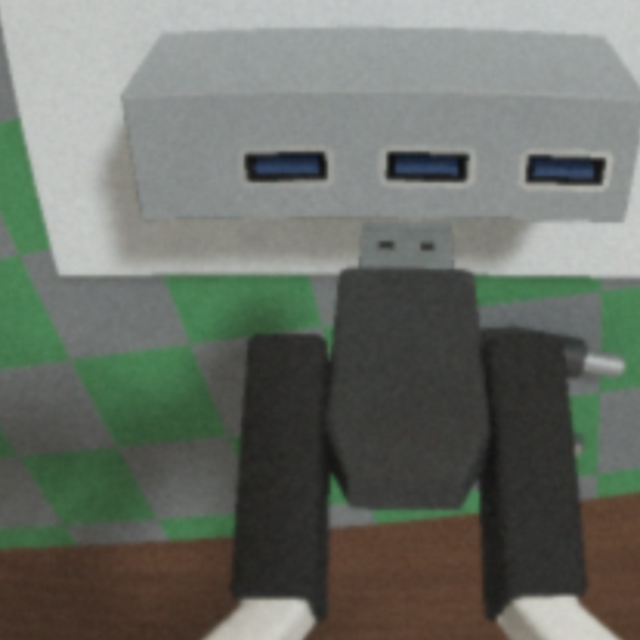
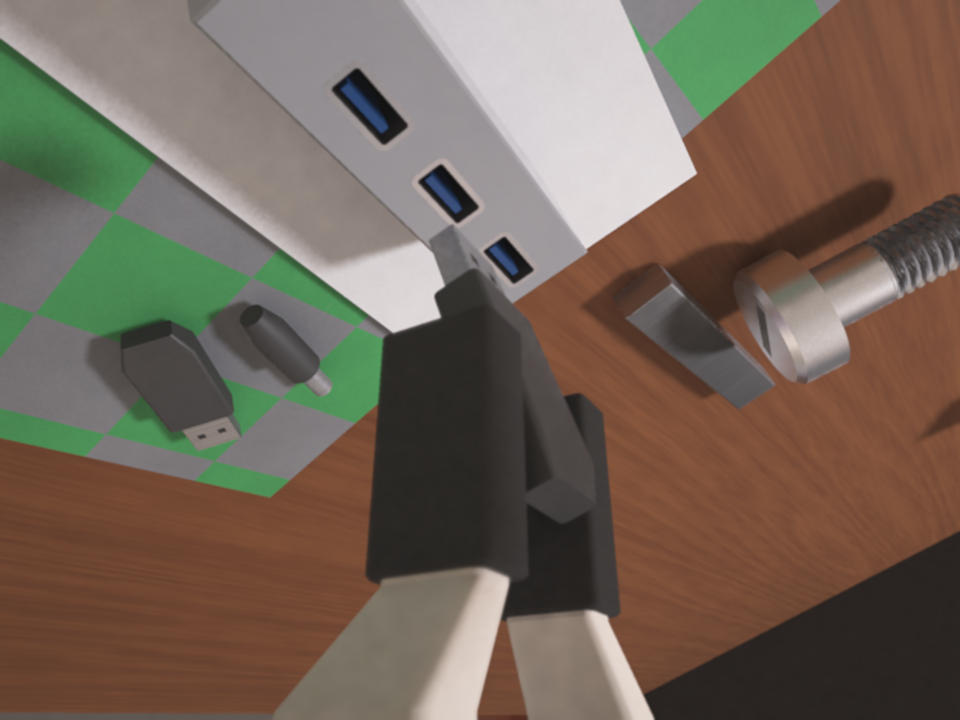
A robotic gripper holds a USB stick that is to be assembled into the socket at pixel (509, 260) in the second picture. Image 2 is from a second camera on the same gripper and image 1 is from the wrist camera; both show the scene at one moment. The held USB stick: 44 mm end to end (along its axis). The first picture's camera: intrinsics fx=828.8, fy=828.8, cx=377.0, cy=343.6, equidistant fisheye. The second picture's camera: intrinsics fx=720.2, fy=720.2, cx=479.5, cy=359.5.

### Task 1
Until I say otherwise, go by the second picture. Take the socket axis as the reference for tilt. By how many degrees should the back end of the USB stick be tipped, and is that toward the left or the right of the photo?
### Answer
2°, toward the right.
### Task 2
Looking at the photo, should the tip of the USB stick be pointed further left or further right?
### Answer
It should be pointed further left.
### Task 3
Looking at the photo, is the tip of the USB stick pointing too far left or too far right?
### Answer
It's pointing too far right.
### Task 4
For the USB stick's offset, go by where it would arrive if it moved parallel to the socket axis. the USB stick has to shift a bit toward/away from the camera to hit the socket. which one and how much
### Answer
away, 24.4 mm
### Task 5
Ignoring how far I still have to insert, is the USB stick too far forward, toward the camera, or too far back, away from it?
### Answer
It's too far forward.
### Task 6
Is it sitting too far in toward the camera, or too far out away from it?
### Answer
Too far in toward the camera
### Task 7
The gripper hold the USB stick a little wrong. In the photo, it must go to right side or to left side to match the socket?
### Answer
Right side
